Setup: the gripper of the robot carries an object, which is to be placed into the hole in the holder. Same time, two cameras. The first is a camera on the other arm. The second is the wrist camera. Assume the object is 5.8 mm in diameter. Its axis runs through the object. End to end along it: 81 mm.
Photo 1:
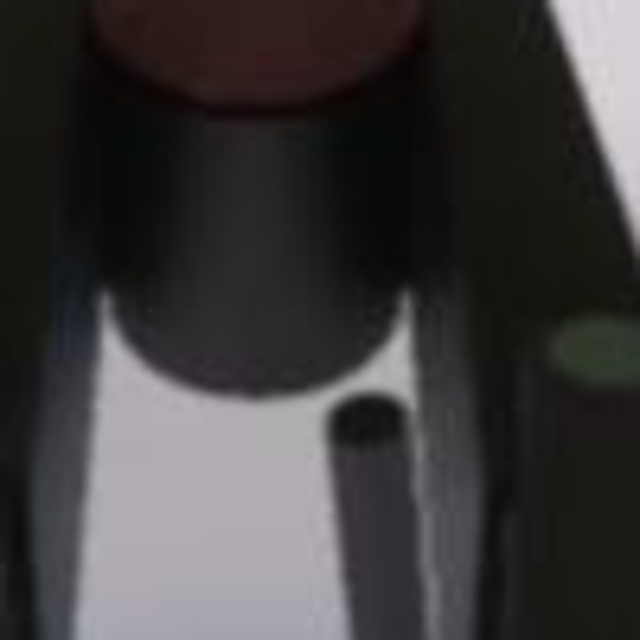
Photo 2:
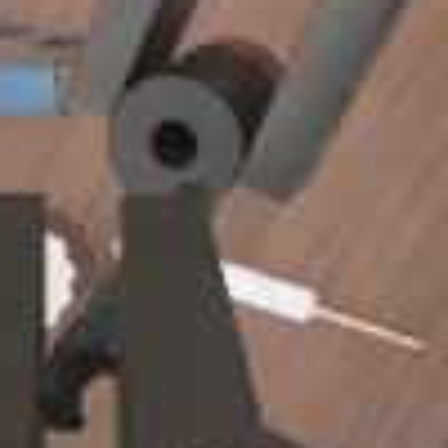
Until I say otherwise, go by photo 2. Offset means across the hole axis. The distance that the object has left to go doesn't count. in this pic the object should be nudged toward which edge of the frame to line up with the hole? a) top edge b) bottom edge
a

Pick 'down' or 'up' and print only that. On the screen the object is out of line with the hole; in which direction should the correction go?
up

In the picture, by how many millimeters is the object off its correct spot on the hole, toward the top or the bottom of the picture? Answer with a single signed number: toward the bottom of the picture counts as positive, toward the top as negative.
+3.9 mm

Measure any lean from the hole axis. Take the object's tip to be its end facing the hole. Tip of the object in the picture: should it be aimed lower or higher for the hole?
higher

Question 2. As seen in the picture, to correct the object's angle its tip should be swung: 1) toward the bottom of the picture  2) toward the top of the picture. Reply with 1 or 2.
2

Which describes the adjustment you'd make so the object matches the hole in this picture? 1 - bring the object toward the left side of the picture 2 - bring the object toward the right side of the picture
1

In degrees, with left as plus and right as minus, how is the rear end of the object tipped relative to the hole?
-8°

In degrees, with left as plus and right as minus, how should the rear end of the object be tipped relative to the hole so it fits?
+8°
